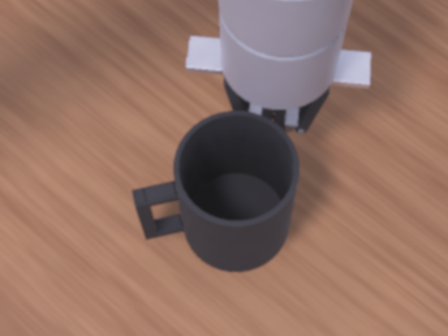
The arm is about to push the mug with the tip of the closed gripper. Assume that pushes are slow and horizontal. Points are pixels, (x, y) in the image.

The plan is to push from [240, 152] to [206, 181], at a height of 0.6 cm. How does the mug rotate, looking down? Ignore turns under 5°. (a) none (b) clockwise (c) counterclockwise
c
